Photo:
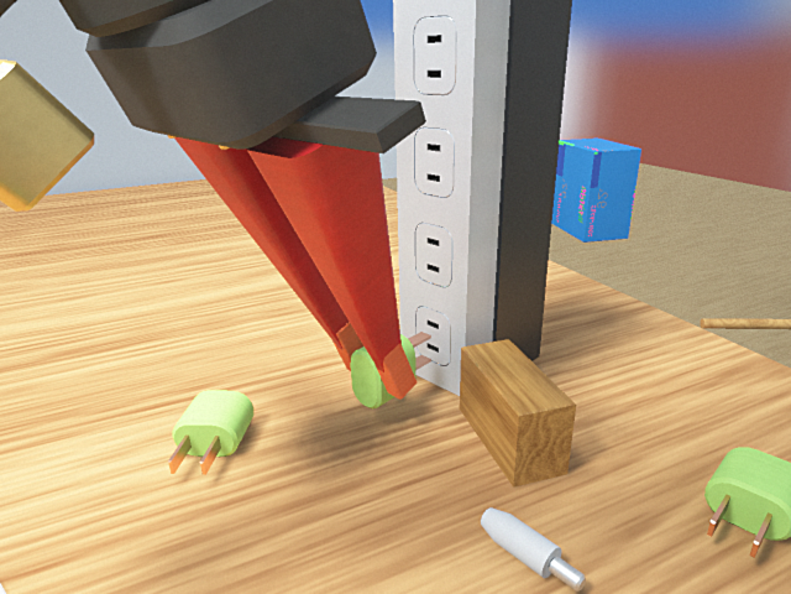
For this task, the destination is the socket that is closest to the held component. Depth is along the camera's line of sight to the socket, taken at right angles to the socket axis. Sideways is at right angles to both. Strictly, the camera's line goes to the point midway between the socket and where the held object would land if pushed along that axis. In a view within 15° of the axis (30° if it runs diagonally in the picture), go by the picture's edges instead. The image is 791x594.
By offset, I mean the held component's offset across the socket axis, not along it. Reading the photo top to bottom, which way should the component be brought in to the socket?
Toward the top

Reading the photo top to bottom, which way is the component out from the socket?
Toward the bottom

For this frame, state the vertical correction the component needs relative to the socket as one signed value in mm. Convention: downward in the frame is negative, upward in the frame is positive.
+3.1 mm
